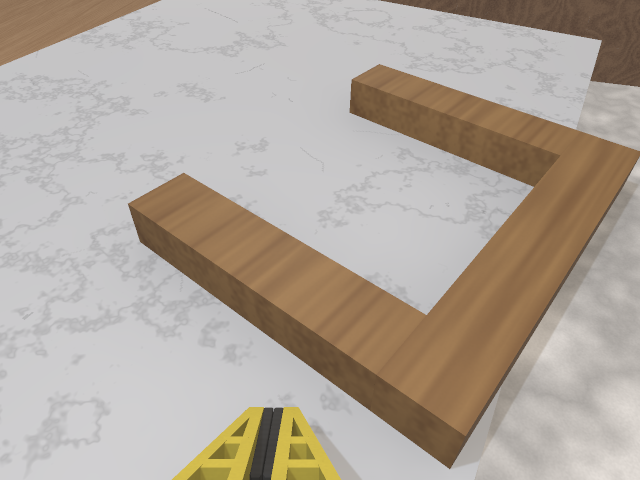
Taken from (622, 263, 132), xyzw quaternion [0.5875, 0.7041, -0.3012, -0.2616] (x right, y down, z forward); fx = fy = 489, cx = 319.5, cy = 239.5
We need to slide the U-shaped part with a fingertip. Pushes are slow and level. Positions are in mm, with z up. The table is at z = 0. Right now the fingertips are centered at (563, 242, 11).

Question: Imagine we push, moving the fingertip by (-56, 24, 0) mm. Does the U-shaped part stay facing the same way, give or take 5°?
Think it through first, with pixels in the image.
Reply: The push goes from (273, 418) to (383, 275).
In the image, it goes mostly up.
The center of mass is at (436, 211).
The push's line passes through the center of mass.
Pushing up, through the center of mass, slides it with almost no turn.
Answer: Yes.
